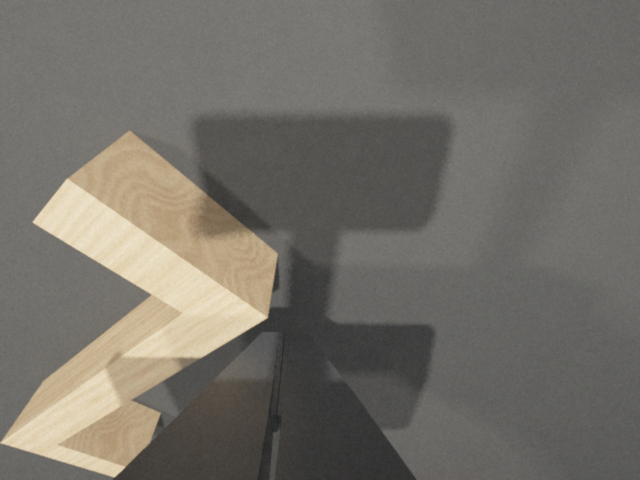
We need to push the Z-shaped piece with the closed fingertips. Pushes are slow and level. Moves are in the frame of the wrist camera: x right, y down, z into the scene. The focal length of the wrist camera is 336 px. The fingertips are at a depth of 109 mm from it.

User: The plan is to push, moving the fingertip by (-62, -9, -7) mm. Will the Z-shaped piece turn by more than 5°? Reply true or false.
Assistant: true
